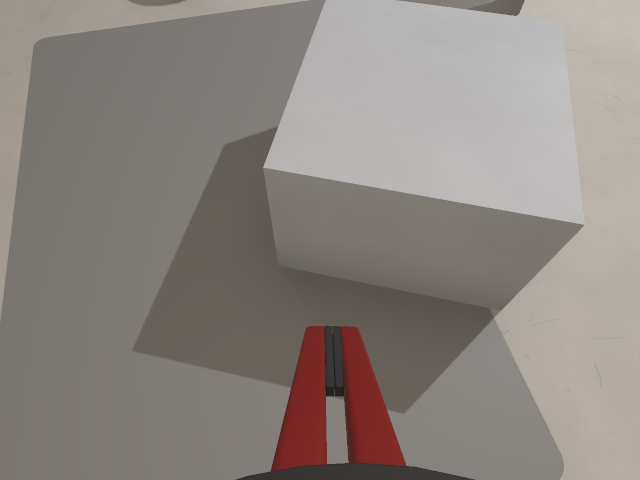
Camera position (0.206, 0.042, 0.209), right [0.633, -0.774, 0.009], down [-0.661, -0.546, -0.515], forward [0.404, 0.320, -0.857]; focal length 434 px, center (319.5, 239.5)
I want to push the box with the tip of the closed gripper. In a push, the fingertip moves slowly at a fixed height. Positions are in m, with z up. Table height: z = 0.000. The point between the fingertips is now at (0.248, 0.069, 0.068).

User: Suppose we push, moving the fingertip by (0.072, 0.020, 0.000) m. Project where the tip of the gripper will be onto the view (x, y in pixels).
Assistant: (402, 172)

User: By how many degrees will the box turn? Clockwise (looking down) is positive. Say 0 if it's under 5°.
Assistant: 0

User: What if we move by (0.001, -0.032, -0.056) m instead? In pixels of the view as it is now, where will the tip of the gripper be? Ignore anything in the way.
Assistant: (387, 418)

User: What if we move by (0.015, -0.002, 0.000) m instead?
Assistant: (362, 300)
